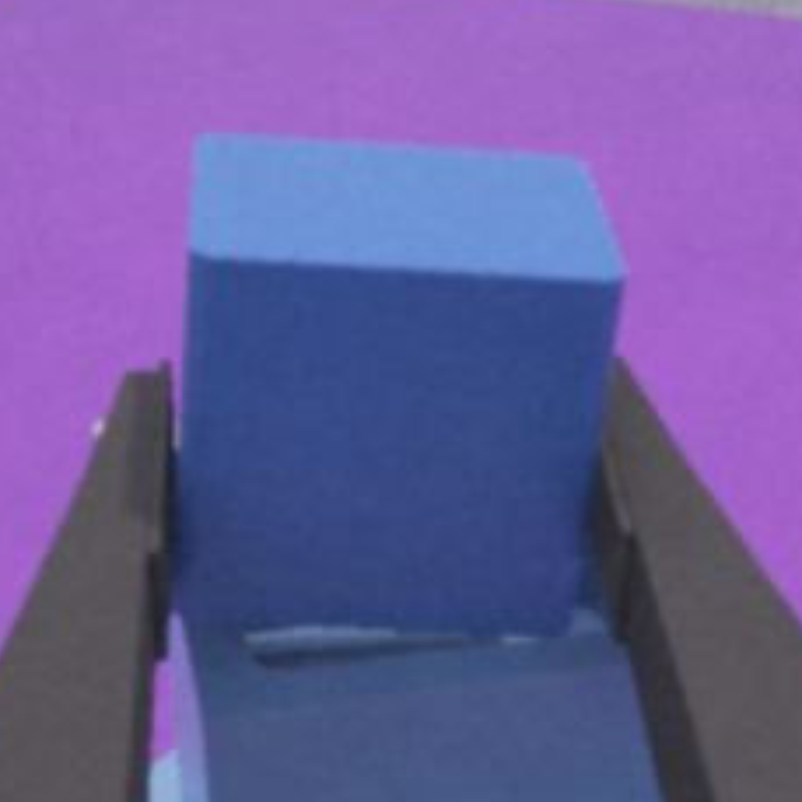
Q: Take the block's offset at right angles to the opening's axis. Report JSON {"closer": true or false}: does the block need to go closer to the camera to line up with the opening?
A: {"closer": false}
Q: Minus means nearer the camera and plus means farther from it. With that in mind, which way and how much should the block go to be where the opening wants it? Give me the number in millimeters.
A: +1.2 mm
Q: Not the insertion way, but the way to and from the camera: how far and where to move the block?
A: 1.2 mm farther from the camera
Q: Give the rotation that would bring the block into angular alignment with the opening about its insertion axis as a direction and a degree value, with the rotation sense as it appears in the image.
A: anticlockwise 8 deg
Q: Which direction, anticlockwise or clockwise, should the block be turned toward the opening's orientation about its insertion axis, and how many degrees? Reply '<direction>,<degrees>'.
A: anticlockwise,8
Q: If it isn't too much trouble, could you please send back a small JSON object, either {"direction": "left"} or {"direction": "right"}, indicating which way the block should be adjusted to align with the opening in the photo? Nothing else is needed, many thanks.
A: {"direction": "right"}
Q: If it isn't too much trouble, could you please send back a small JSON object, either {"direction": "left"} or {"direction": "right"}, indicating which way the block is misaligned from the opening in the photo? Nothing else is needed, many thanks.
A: {"direction": "left"}
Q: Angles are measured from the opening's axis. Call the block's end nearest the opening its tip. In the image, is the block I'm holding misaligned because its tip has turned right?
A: No
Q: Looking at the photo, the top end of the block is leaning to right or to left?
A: right
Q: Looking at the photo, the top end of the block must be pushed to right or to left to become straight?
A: left
